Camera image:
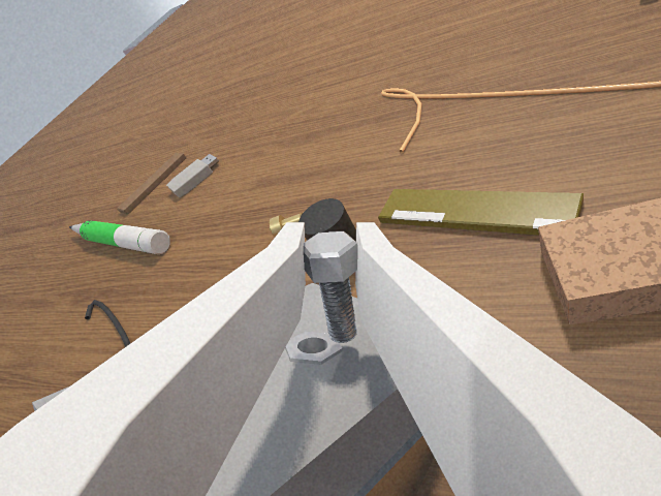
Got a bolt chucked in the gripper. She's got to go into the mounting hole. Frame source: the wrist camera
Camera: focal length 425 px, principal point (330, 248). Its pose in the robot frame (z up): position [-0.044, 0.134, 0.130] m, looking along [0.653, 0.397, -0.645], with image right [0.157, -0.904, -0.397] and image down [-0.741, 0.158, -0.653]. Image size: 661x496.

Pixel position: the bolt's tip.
(343, 334)
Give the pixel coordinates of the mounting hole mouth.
(312, 345)
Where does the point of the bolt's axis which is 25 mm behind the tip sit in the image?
(329, 254)
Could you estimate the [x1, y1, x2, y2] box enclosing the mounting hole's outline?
[297, 337, 327, 353]
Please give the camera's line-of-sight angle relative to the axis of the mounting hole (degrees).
59°
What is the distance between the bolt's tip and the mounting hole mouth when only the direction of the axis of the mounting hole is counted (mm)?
4.4 mm
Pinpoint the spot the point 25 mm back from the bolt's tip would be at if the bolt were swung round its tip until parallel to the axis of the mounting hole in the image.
(341, 247)
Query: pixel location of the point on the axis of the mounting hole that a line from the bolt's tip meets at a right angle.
(312, 331)
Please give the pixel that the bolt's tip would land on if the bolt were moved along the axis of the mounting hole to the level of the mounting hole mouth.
(343, 348)
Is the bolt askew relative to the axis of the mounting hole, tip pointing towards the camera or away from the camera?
away
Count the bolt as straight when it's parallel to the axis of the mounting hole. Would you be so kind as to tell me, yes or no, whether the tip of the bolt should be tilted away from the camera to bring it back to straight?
No
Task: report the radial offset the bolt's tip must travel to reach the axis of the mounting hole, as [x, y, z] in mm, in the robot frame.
[0.2, 8.5, 2.5]
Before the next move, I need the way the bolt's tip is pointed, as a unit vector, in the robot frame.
[-0.32, 0.19, -0.93]
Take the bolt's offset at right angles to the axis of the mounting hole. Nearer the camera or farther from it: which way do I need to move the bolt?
Farther from it.
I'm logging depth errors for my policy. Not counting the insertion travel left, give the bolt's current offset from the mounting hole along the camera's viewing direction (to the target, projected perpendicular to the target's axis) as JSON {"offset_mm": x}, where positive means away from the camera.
{"offset_mm": -2.1}
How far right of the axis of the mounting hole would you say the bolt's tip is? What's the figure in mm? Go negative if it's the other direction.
8.6
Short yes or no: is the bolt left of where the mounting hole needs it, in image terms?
No
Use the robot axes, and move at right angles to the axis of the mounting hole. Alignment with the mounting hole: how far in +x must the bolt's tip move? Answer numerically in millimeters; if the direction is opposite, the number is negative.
0.2
